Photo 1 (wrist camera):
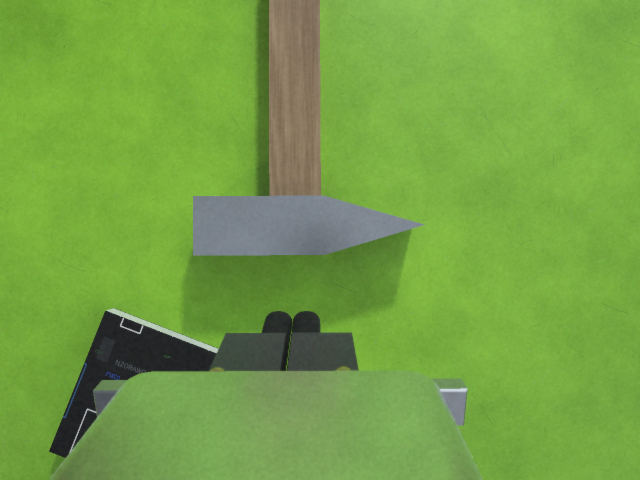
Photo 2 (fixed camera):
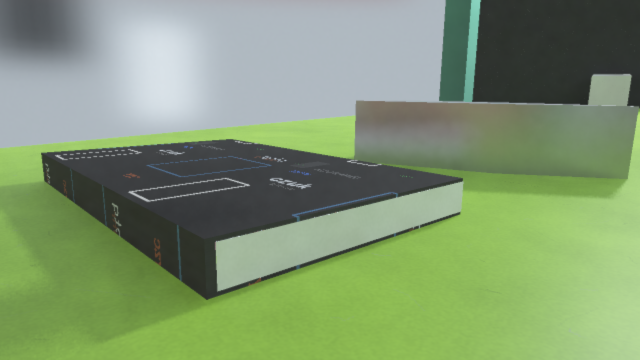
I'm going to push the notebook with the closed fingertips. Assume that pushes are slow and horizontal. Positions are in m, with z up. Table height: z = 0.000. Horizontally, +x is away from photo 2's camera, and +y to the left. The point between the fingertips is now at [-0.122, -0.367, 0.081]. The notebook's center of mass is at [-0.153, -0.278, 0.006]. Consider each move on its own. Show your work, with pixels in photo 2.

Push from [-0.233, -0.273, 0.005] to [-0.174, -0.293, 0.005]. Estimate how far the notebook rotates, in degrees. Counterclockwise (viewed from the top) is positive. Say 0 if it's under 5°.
Center of mass: [225, 179]
Path: [91, 278] to [260, 196]
Looking along the push, its line passes 0.021 m right of the center of mass.
Pushing on the right turns it counterclockwise.
Answer: 25

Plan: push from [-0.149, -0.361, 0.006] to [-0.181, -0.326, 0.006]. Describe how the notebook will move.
Center of mass: [225, 179]
Path: [461, 178] to [372, 199]
Looking along the push, its line passes 0.053 m left of the center of mass.
Pushing on the left turns it clockwise.
Answer: It slides, and turns clockwise by about 20° (seen from above).

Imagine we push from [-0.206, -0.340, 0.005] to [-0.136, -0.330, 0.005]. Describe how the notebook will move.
Center of mass: [225, 179]
Path: [447, 230] to [369, 173]
Looking along the push, its line passes 0.053 m right of the center of mass.
Pushing on the right turns it counterclockwise.
Answer: It slides, and turns counterclockwise by about 35° (seen from above).

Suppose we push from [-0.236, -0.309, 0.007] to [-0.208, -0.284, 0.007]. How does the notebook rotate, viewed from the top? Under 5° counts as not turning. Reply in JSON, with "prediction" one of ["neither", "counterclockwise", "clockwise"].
Center of mass: [225, 179]
Path: [309, 280] to [197, 225]
Looking along the push, its line passes 0.033 m left of the center of mass.
Pushing on the left turns it clockwise.
Answer: {"prediction": "clockwise"}
